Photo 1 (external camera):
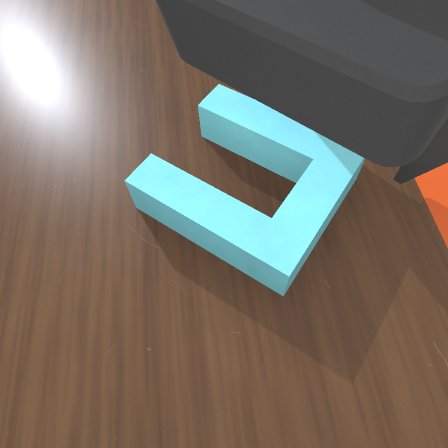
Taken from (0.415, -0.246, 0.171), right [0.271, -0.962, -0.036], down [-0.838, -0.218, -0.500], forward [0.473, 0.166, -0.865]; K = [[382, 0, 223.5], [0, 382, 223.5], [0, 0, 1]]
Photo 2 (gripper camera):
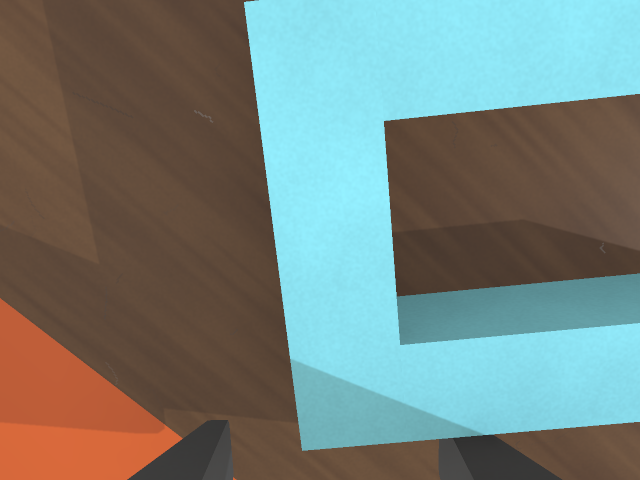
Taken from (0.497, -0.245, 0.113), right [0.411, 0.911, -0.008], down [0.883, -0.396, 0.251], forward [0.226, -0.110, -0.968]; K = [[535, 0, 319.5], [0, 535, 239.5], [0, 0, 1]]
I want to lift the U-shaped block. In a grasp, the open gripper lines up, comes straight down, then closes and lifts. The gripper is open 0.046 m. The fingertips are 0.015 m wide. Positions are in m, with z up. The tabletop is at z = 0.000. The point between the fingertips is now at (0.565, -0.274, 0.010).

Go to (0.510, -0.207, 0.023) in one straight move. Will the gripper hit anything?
Yes
